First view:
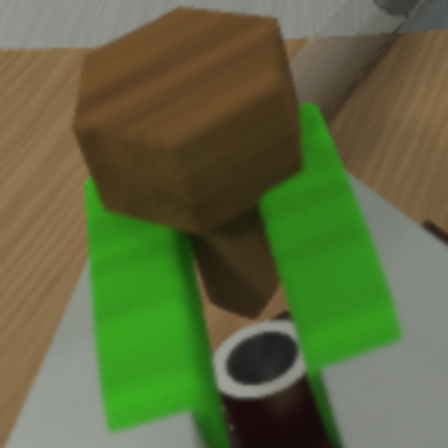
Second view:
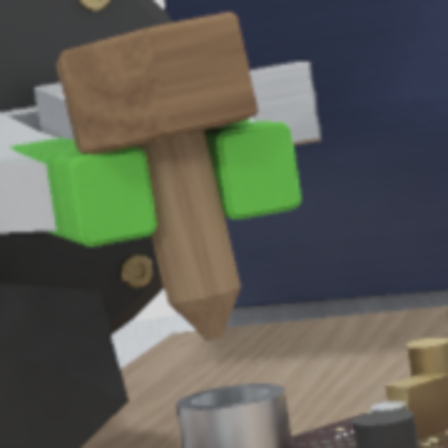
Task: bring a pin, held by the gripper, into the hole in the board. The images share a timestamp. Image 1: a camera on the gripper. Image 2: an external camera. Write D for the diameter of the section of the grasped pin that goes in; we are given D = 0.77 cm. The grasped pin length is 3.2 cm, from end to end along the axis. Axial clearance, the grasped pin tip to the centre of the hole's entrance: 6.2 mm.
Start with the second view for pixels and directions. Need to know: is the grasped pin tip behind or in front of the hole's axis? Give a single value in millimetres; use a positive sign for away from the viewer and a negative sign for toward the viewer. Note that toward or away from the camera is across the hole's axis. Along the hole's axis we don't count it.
0

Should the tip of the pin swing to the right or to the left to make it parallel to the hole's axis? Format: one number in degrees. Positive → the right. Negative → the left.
-5

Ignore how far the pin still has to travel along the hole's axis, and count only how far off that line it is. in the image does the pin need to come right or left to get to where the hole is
right

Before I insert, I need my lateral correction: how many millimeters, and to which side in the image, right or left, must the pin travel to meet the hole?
1 mm, right

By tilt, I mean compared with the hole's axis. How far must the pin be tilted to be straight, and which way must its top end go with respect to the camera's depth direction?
4 degrees, top end toward the camera

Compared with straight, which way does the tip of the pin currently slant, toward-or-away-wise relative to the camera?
Toward the camera

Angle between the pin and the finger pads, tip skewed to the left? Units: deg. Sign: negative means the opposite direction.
-3

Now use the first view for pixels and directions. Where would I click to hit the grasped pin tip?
(252, 313)

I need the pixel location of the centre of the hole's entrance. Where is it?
(261, 358)

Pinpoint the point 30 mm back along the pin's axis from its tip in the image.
(181, 84)

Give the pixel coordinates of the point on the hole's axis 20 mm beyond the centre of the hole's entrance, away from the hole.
(206, 216)

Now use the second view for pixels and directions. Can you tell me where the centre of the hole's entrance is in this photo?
(229, 396)

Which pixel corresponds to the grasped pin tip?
(214, 338)

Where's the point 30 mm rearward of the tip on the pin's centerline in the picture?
(147, 53)

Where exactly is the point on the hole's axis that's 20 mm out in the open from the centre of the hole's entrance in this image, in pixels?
(200, 205)

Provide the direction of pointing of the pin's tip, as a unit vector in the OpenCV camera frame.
[0.23, 0.97, -0.01]

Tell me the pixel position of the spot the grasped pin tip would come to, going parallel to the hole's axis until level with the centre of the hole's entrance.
(223, 398)

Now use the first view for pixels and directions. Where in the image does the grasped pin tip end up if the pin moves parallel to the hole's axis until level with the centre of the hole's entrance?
(268, 354)

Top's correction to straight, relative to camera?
6° away from the camera.

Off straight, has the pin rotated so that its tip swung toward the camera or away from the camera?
Away from the camera
